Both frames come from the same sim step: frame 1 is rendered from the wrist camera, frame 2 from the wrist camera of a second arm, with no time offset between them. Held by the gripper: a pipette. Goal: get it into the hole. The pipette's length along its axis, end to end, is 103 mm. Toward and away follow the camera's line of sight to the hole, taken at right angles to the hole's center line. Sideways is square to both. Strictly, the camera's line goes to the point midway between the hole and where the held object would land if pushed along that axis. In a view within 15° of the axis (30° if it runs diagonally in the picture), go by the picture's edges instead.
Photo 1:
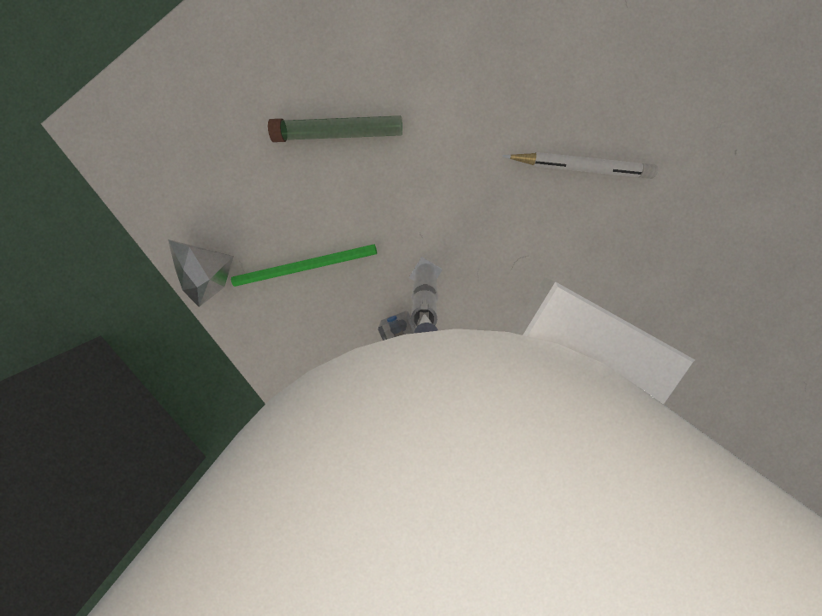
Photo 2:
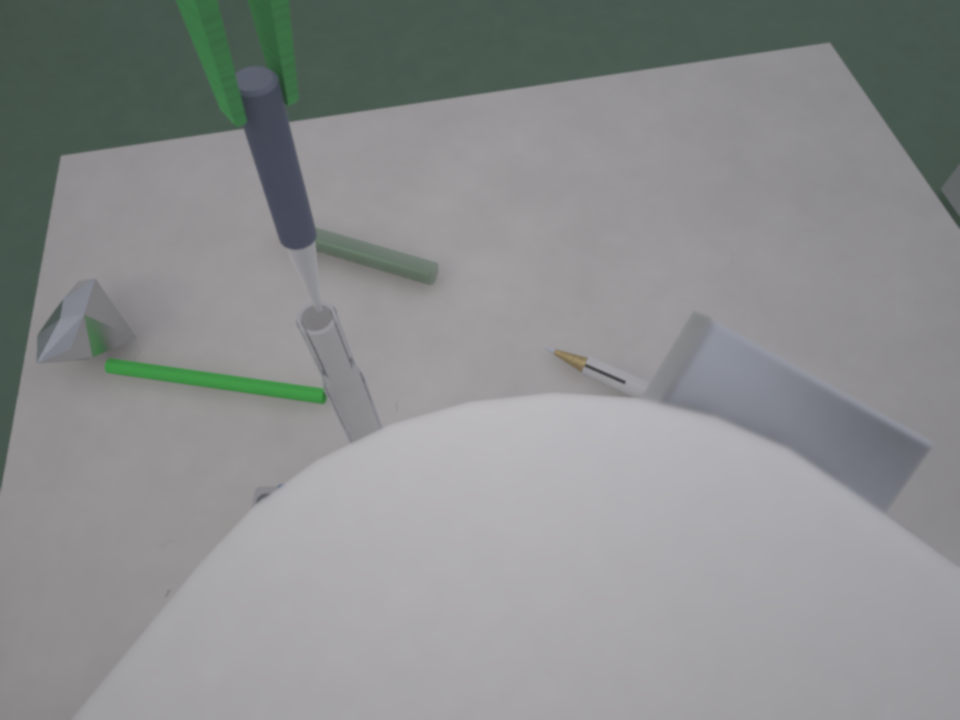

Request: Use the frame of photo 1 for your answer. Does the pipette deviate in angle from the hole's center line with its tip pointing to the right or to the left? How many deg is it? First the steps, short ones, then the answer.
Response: Tip at (424,316)
30 mm back along its center line: (425,328)
If it were straight, that would be at (424,332)
The difference has a component of 1.7 px to the right
At about 1.85 px/mm, that's 1.7 / 1.85 = 0.9 mm
Its rear end leans asin(0.9 / 30) = 2° that way, so its tip points to the left
=> Left, 2°
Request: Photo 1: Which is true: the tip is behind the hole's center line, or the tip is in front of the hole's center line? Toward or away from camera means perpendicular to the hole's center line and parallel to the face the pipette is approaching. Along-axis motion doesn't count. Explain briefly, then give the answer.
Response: Photo 1: tip at (424,316), hole at (424,318)
Photo 2: tip at (319,309), hole at (316,317)
Let g be the gap along the axis, d the offset away from photo 1's camera, and s the offset to the right in photo 1
s ≈ 0.3 mm
In photo 1 it looks -1.7 mm out along the axis: 0.29 g + 0.96 d = -1.7
In photo 2 it looks 2.5 mm out along the axis: 0.6 g - 0.52 d - 0.61 s = 2.5
Solving: g = 2.3 mm, d = -2.5 mm
=> In front
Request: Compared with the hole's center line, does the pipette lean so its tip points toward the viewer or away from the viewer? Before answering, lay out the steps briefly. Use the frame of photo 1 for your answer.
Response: If it were straight, the pipette would be seen about 17° from end-on
It's seen about 13° from end-on
Its rear end leans 17 - 13 = 4° toward the viewer, so its tip points away from the viewer
=> Away
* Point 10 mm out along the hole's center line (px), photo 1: (423,323)
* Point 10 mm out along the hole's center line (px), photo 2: (310,303)
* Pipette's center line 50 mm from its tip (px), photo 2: (293,219)
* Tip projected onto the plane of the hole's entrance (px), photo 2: (320,312)
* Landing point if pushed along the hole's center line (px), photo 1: (424,315)
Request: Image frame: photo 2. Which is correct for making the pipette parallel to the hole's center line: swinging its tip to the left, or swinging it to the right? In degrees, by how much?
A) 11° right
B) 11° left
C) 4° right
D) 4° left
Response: C
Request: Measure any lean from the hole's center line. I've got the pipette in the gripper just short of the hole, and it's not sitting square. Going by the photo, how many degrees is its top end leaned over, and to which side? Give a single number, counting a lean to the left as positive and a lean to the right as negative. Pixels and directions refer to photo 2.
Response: -4°
